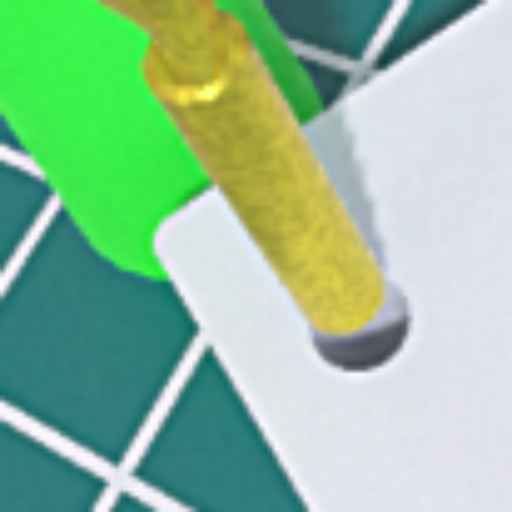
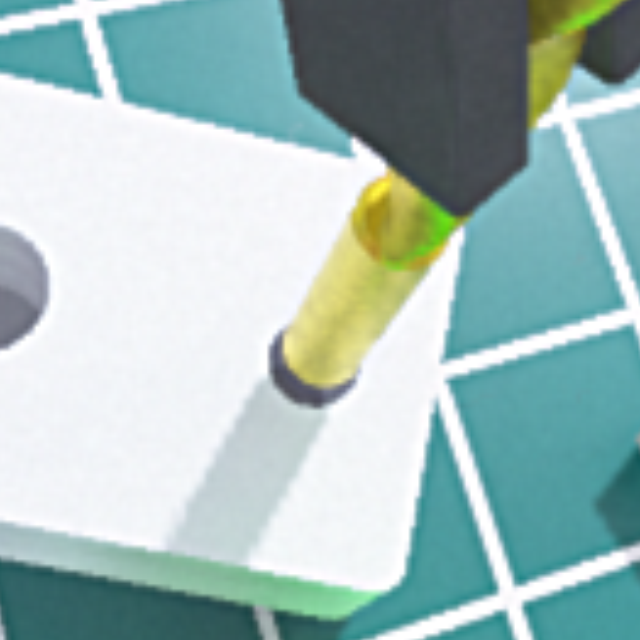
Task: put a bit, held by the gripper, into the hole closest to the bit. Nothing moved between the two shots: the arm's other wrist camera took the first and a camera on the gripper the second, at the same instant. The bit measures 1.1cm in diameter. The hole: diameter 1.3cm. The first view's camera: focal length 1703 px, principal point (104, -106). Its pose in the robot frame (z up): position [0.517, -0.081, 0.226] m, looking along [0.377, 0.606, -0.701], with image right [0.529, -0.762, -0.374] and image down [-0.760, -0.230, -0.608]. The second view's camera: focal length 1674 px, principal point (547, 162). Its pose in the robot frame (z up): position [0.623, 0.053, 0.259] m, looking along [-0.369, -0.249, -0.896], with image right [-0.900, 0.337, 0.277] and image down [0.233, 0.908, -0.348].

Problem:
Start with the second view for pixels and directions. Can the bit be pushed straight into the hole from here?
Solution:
Yes. It's lined up and straight, so push it straight in.
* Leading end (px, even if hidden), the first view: (343, 295)
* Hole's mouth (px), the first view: (359, 321)
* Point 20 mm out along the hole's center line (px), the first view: (313, 245)
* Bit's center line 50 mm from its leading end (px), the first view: (205, 71)
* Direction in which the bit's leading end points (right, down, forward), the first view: [0.38, 0.61, 0.70]
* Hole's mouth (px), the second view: (315, 360)
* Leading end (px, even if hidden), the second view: (323, 347)
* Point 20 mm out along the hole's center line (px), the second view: (339, 322)
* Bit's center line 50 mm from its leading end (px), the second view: (398, 229)
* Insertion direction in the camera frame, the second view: [-0.28, 0.35, 0.90]
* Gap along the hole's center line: 0.0072 m
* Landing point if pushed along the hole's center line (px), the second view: (315, 360)
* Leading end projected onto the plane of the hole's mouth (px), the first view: (359, 321)
